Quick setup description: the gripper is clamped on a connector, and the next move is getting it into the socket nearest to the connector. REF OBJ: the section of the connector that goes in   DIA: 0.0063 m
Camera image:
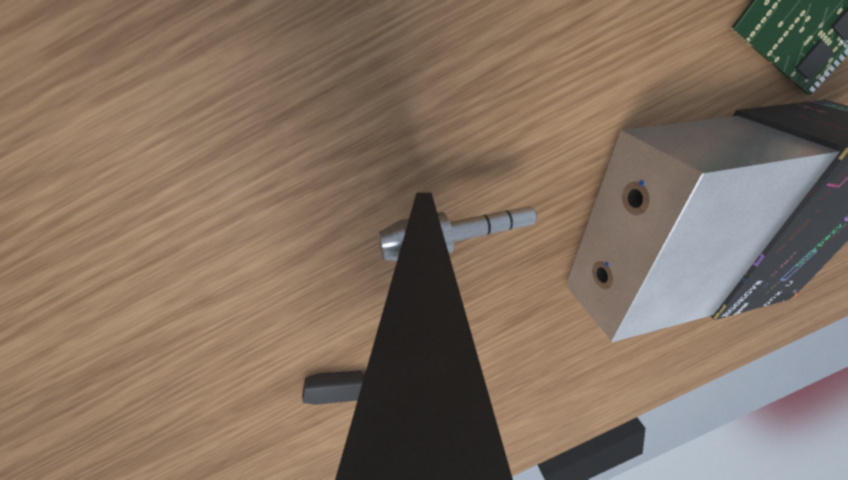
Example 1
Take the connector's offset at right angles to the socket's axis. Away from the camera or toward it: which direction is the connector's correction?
Away from the camera.

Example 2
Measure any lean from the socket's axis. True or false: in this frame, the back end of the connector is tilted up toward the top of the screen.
False
